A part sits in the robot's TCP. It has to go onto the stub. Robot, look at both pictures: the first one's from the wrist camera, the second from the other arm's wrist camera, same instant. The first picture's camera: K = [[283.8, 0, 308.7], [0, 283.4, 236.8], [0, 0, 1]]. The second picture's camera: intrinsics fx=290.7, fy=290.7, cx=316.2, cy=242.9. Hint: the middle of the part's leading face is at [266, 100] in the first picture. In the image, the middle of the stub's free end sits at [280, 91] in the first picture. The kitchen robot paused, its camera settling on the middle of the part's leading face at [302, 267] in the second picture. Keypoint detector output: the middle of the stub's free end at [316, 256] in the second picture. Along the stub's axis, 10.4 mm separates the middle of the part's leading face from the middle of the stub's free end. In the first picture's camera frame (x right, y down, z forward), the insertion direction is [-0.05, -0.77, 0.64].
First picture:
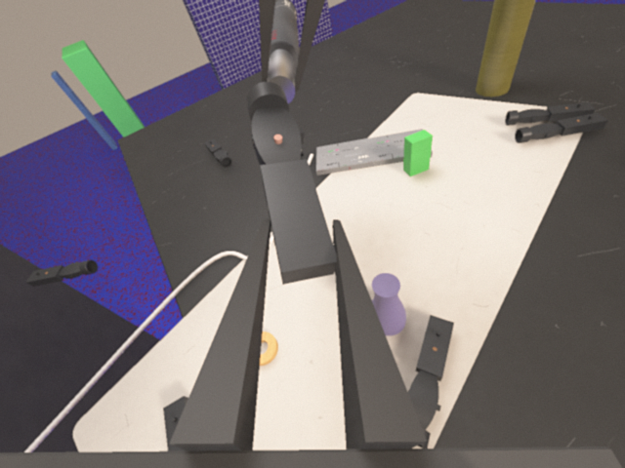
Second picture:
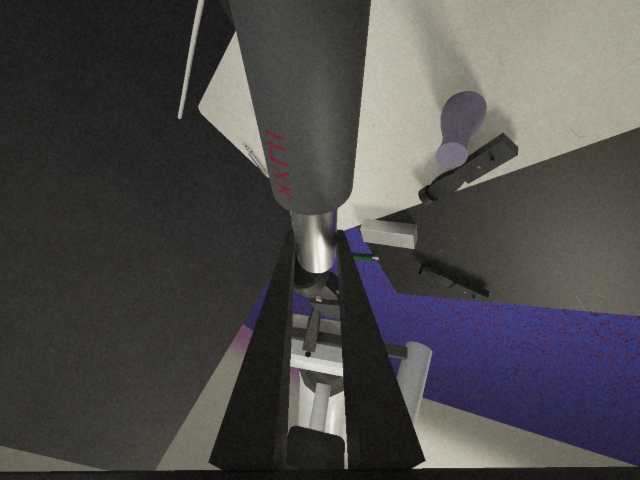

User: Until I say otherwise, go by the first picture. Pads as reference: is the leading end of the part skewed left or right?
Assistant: left
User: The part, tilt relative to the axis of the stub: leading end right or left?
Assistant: left
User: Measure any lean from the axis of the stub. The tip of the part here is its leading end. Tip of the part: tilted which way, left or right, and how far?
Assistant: 12° to the left
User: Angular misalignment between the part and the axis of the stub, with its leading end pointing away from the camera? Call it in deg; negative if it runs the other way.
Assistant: -10
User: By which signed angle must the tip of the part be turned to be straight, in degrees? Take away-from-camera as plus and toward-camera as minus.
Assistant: +10°
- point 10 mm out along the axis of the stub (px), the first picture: [280, 100]
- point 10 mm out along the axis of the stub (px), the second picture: [317, 268]
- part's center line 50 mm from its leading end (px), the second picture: [327, 295]
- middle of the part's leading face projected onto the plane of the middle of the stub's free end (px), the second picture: [300, 254]
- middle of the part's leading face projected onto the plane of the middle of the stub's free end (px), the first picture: [267, 91]
